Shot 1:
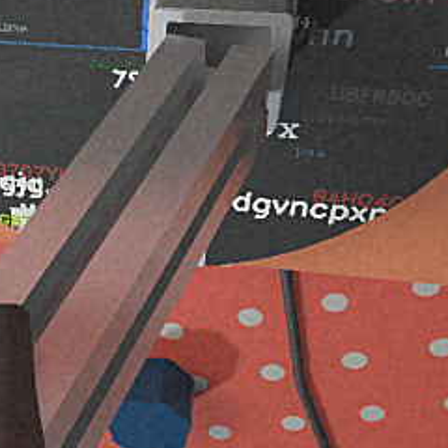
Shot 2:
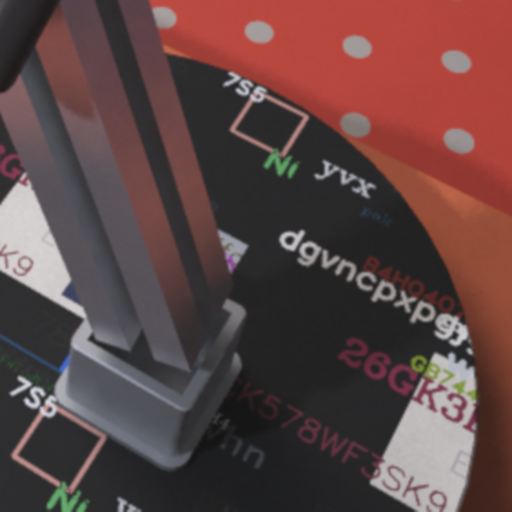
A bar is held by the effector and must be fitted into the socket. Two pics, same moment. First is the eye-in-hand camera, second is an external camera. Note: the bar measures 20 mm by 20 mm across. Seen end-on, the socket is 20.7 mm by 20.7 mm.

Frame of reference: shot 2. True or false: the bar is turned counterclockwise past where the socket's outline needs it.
True
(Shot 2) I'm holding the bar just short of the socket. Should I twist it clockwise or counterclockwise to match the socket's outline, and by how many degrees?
Clockwise, 3 degrees.
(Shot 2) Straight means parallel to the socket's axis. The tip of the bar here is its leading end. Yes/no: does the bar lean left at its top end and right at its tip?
yes
